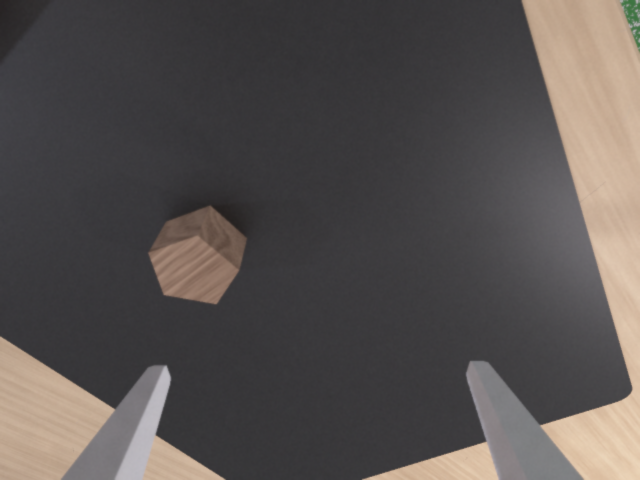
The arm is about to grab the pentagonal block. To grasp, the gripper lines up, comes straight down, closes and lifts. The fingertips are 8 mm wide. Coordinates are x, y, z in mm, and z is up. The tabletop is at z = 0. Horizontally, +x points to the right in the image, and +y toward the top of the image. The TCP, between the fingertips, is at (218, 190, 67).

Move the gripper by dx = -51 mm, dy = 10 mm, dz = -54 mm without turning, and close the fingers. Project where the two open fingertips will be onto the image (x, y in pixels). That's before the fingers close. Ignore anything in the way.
(79, 249) and (311, 246)

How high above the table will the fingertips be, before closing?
12 mm

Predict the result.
It's held firmly, and lifts cleanly.

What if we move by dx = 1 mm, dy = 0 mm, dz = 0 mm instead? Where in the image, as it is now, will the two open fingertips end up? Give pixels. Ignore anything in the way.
(171, 371) and (471, 367)

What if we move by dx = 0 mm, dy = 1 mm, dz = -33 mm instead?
(192, 299) and (442, 296)

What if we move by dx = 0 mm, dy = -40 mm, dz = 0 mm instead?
(190, 438) and (446, 434)

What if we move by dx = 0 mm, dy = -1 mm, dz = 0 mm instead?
(169, 374) and (467, 369)
